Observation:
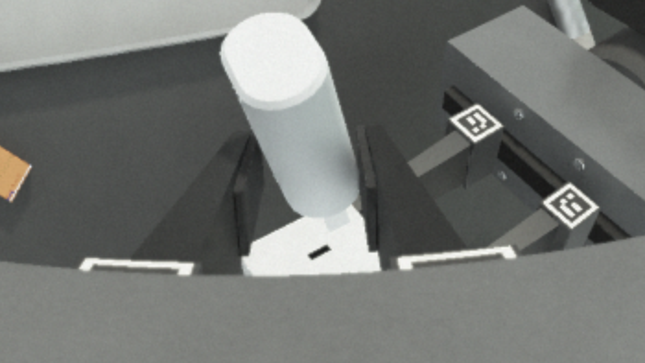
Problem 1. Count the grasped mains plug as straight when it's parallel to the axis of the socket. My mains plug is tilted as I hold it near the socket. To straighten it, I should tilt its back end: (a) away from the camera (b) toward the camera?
a
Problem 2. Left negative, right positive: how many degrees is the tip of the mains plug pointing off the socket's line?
9°
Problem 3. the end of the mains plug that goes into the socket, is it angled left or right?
right
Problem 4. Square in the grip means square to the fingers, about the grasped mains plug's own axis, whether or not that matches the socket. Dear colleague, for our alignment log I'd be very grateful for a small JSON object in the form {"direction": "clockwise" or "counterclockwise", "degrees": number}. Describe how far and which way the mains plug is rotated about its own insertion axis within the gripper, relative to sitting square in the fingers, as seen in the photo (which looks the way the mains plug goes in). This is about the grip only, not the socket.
{"direction": "counterclockwise", "degrees": 23}
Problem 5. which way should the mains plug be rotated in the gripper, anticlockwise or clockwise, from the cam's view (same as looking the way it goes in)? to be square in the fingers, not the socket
clockwise
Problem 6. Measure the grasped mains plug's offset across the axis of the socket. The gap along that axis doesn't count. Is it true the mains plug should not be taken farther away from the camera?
Yes
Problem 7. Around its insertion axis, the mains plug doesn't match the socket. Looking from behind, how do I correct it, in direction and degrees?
Counter-clockwise by 8°
